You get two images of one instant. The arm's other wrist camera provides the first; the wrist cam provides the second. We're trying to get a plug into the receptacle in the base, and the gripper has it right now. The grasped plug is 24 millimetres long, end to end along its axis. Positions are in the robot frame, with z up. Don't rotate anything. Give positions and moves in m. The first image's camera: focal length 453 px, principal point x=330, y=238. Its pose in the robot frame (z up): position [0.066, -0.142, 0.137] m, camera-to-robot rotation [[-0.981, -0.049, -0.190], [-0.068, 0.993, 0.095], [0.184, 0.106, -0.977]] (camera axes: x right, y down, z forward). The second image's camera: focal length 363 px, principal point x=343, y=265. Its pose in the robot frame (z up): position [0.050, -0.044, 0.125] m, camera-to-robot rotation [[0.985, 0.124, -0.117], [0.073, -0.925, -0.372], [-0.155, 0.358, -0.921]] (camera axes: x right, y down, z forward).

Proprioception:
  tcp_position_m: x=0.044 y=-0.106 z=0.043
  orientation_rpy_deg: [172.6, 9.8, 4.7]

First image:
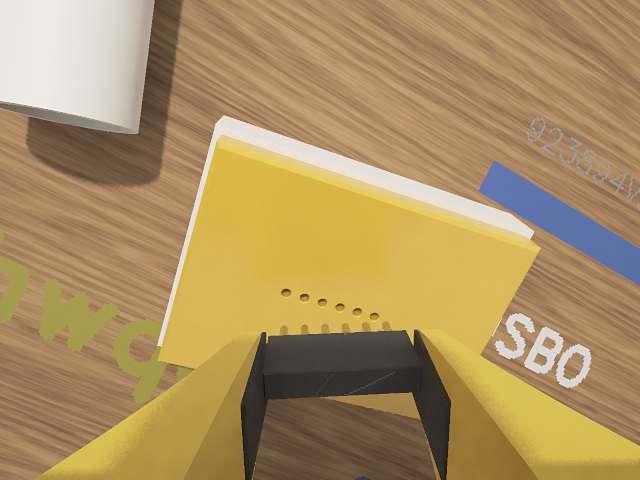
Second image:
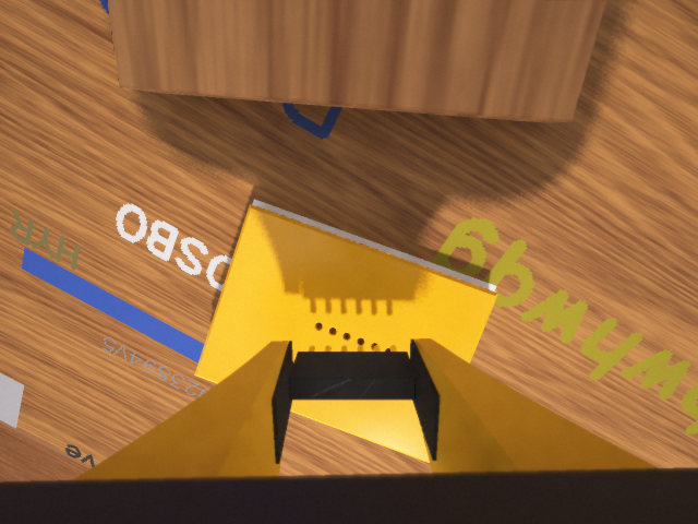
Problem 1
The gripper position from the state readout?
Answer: x=0.044 y=-0.106 z=0.043

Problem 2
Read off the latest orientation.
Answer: [172.6, 9.8, 4.7]
